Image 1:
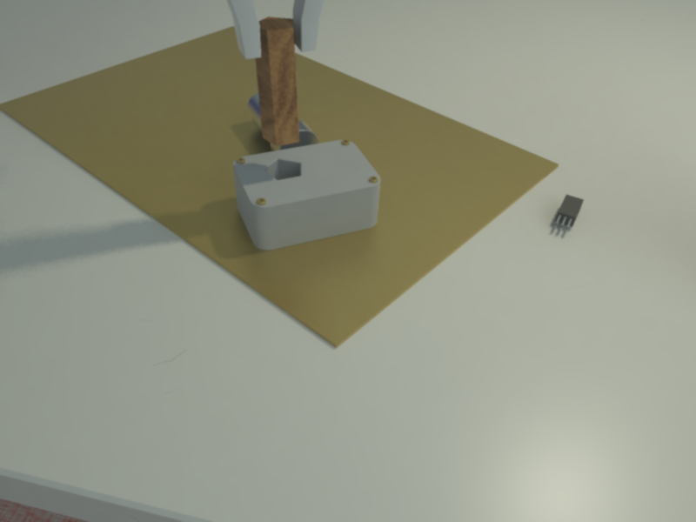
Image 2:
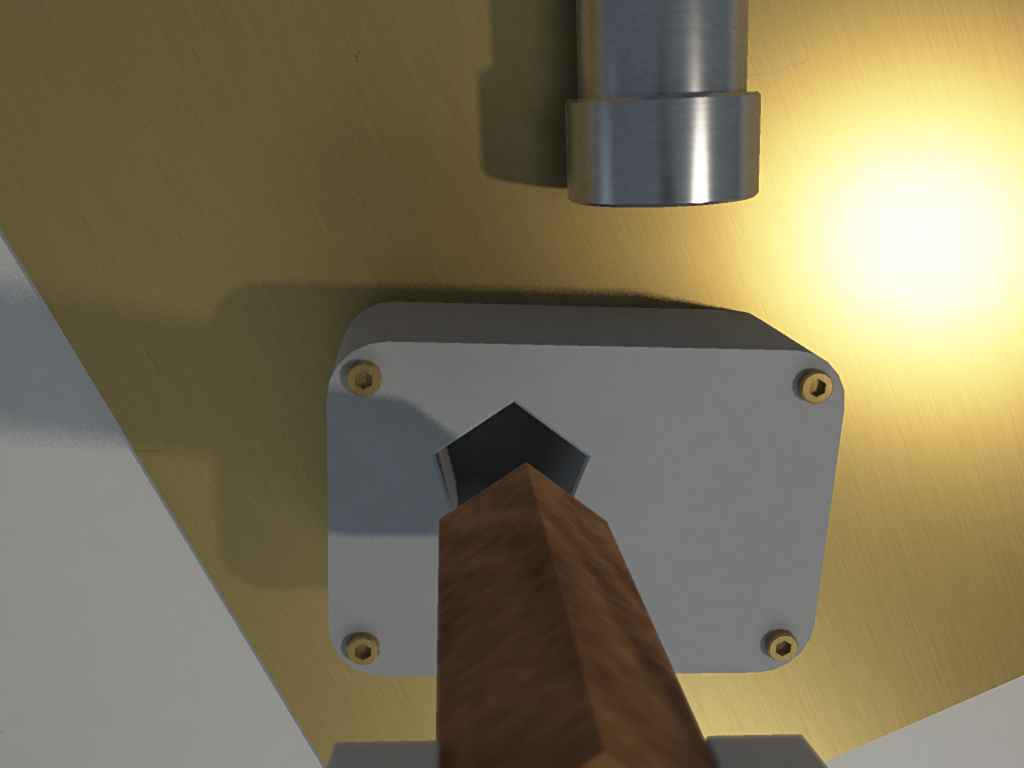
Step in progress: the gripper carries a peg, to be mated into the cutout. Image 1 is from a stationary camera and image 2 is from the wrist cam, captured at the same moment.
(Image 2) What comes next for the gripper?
Swing the peg's back end 3° to the far side, pivoting on its leading end. Shift the peg 0.5 mm right and 0.7 mm to the near side. Then push it straight in.
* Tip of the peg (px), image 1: x=282, y=136
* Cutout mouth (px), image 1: x=284, y=168
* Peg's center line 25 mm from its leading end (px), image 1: x=280, y=96
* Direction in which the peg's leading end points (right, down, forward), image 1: [0.00, 0.78, 0.63]
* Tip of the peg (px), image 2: x=522, y=546
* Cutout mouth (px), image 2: x=510, y=479
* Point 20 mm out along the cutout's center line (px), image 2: x=523, y=532
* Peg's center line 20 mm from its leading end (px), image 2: x=535, y=613
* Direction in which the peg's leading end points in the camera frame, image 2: [-0.07, -0.23, 0.97]
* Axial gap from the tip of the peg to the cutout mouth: 22.6 mm
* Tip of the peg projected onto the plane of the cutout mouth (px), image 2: x=508, y=484
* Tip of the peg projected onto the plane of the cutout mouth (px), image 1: x=284, y=169
